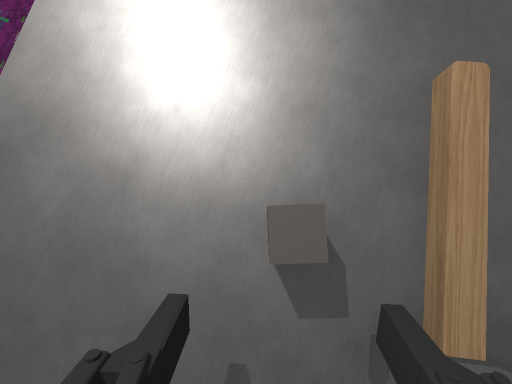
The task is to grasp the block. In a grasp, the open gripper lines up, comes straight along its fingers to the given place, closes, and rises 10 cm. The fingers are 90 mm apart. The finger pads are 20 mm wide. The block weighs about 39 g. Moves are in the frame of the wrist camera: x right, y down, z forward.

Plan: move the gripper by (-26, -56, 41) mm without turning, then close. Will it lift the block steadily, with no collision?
No.

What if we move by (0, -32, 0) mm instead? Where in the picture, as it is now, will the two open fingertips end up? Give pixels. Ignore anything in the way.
(189, 246) and (378, 254)

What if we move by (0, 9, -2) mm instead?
(188, 334) and (379, 344)
